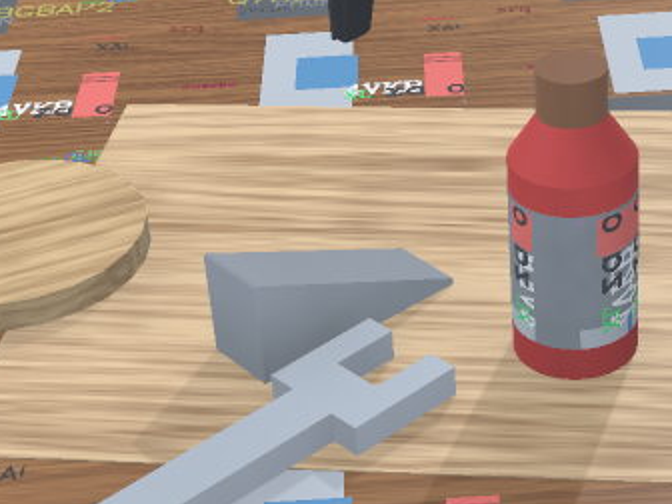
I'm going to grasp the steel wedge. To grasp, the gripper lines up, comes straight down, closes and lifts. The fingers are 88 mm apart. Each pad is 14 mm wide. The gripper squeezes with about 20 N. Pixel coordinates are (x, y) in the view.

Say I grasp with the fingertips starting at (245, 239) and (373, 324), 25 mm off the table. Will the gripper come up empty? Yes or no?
No
